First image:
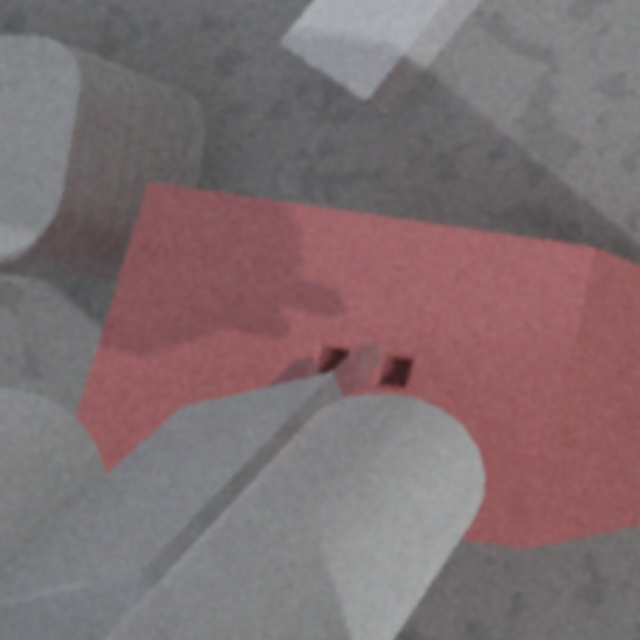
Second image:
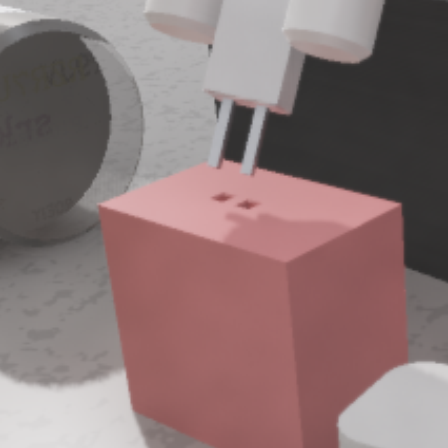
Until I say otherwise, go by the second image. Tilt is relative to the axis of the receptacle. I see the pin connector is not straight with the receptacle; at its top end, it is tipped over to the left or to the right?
It is tipped to the right.

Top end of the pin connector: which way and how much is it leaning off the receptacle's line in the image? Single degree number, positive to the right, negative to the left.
20°

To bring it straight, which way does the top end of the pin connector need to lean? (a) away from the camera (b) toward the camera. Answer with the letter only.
b
